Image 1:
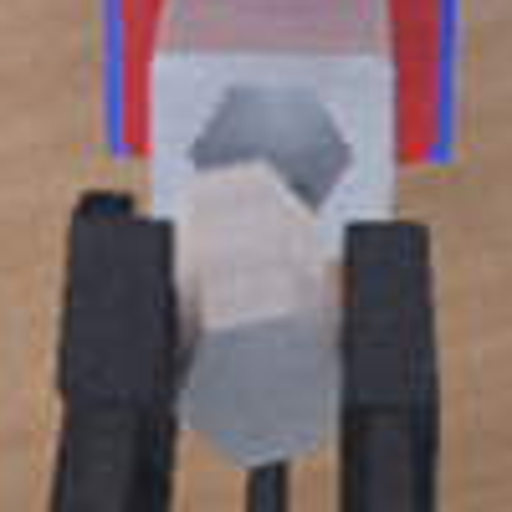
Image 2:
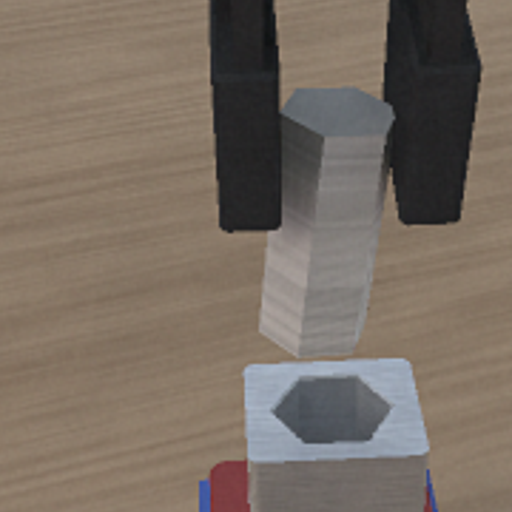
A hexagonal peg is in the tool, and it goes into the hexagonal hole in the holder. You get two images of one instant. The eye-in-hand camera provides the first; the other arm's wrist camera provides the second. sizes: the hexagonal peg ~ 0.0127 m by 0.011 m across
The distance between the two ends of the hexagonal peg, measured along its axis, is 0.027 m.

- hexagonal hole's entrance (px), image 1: [271, 157]
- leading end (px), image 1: [237, 227]
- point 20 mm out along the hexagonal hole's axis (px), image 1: [265, 257]
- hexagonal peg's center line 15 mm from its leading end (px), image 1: [250, 314]
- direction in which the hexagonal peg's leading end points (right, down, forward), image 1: [-0.09, -0.20, 0.98]
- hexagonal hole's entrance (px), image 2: [332, 407]
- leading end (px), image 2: [312, 327]
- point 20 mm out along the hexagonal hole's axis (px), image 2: [334, 267]
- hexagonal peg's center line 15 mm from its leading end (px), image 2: [327, 212]
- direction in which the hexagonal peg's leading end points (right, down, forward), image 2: [-0.09, 0.77, 0.63]
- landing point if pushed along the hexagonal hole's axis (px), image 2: [312, 413]
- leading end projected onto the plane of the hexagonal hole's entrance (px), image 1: [242, 166]

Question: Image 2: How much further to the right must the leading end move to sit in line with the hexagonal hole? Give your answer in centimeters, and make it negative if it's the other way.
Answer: 0.24

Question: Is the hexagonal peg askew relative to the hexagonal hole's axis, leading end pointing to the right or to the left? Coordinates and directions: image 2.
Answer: left

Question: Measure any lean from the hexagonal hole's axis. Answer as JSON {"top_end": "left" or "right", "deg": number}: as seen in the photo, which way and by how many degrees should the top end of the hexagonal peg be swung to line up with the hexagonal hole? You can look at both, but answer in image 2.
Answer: {"top_end": "left", "deg": 6}

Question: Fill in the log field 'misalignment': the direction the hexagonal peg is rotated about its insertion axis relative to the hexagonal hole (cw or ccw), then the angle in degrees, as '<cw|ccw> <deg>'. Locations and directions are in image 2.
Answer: ccw 11

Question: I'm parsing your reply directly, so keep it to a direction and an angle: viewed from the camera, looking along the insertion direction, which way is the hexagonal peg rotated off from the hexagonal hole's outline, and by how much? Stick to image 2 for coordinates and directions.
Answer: counterclockwise 11°

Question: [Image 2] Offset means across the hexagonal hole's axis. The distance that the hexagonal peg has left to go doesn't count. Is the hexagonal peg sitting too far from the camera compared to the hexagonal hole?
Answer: No

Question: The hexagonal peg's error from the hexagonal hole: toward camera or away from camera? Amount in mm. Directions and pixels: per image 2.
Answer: Toward camera, 1.1 mm.

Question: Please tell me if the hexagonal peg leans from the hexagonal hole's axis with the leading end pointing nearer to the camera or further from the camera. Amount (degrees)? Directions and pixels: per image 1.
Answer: 0°

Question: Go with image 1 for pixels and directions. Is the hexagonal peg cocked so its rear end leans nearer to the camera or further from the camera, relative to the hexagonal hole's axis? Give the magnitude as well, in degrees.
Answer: 0°
